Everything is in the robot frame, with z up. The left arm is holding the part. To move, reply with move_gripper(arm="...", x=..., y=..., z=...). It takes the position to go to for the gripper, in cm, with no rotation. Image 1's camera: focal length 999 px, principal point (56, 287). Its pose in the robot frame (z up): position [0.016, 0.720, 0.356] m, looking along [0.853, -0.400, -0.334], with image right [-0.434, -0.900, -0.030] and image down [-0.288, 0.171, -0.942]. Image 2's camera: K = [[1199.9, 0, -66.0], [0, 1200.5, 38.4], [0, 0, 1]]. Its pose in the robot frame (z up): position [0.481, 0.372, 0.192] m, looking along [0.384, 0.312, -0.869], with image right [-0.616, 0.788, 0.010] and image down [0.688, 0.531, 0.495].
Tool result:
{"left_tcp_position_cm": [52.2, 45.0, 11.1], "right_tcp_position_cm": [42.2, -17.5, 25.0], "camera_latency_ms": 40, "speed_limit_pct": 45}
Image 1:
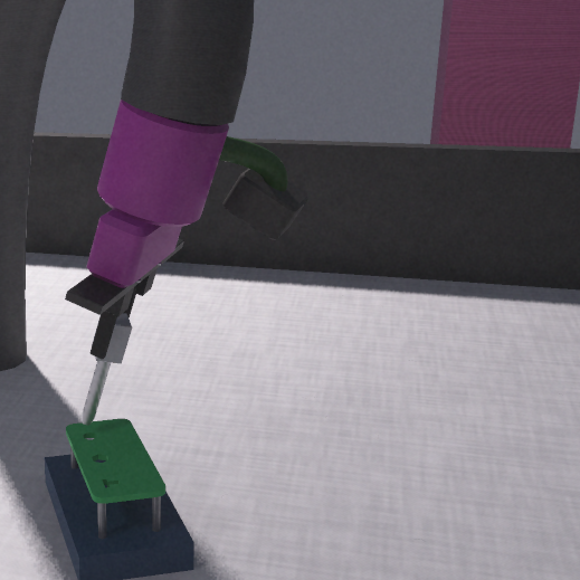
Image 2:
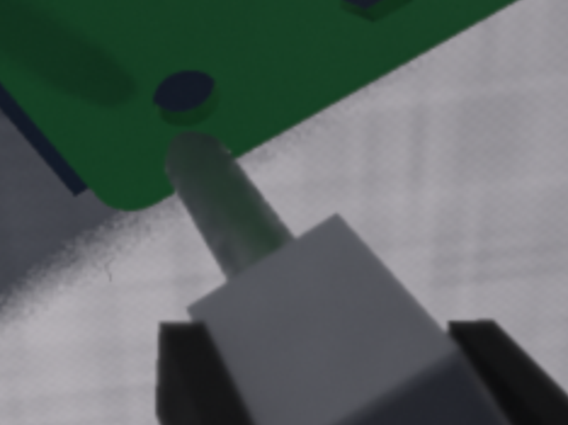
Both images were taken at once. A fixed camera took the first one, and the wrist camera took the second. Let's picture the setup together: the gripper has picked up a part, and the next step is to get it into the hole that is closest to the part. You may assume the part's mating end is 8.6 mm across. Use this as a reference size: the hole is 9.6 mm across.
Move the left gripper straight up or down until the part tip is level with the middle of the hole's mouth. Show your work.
Now at [52.2, 45.0, 11.1]
Move by [0.0, 0.0, -0.9]
x: 52.2 + 0.0 = 52.2
y: 45.0 + 0.0 = 45.0
z: 11.1 - 0.9 = 10.2
Answer: move_gripper(arm="left", x=52.2, y=45.0, z=10.2)
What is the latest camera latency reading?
40 ms
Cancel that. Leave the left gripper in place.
move_gripper(arm="left", x=52.2, y=45.0, z=11.1)
